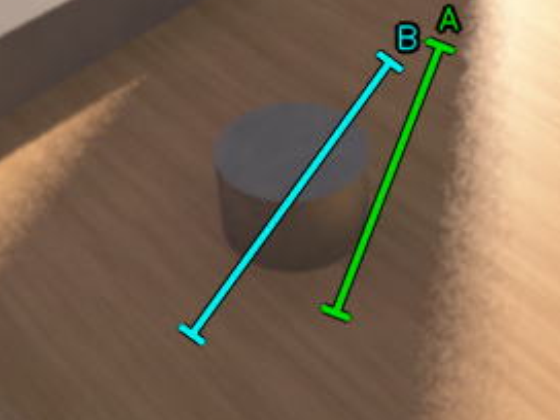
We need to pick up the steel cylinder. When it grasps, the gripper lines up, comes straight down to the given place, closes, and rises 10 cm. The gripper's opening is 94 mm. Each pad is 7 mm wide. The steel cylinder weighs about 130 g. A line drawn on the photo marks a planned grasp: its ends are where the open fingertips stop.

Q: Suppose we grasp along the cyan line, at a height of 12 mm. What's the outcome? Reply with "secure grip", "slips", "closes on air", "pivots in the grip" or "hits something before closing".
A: secure grip
